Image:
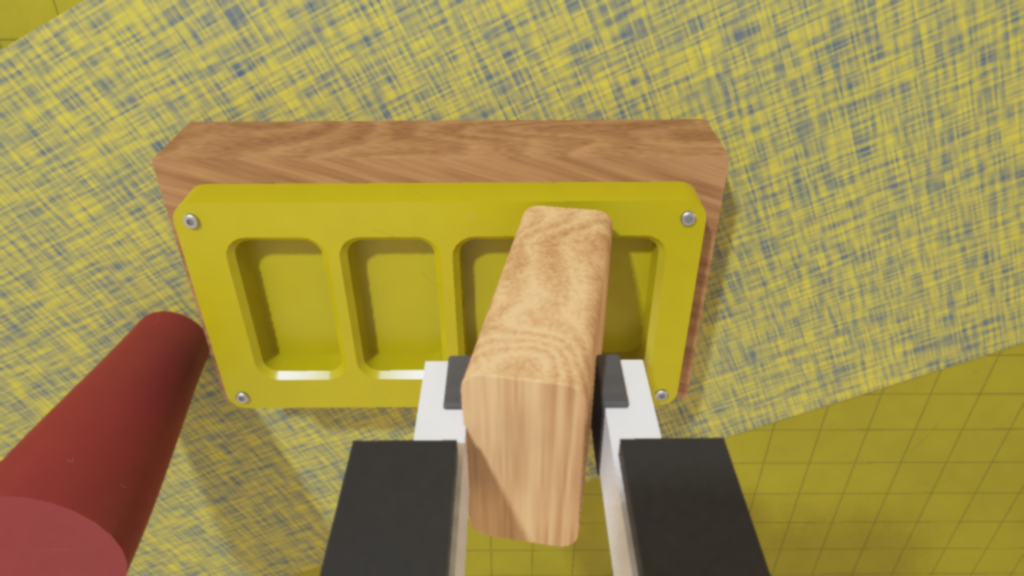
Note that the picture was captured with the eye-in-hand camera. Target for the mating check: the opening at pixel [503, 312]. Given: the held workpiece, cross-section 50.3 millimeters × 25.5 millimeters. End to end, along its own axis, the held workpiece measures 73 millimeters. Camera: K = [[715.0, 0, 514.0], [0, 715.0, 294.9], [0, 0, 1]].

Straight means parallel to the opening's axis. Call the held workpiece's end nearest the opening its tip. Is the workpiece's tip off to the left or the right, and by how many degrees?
The right, 11°

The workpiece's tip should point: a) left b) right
a

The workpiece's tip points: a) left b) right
b

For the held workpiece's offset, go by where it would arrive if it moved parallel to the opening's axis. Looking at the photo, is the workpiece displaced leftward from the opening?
No

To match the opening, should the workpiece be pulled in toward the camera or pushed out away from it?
Pushed out

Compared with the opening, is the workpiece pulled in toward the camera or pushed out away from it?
Pulled in

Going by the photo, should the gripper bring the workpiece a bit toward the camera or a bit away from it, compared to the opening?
A bit away from the camera, 15 mm.
